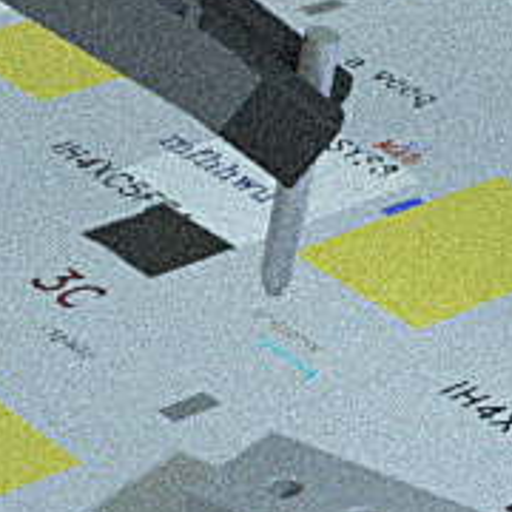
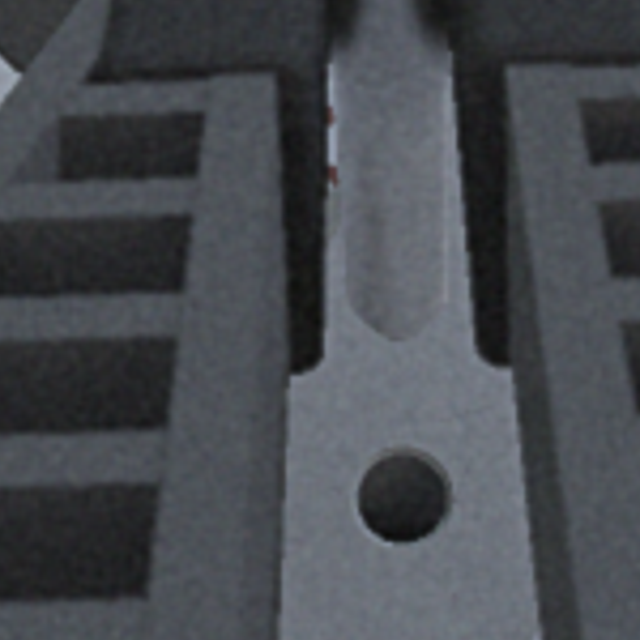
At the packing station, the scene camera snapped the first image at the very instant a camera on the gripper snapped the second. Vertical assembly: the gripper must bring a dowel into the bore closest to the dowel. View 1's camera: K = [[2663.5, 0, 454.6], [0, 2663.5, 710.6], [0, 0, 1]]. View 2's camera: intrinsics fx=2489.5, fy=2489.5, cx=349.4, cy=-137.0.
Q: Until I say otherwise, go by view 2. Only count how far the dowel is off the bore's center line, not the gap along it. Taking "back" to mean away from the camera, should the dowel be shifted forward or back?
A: back
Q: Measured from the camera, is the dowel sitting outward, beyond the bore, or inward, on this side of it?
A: Inward
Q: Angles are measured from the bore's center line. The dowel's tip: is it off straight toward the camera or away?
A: Toward, by 12°.
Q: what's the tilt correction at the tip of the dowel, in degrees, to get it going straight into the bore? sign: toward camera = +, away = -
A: -12°
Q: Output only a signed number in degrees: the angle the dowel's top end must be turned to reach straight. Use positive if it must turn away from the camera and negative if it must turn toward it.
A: -12
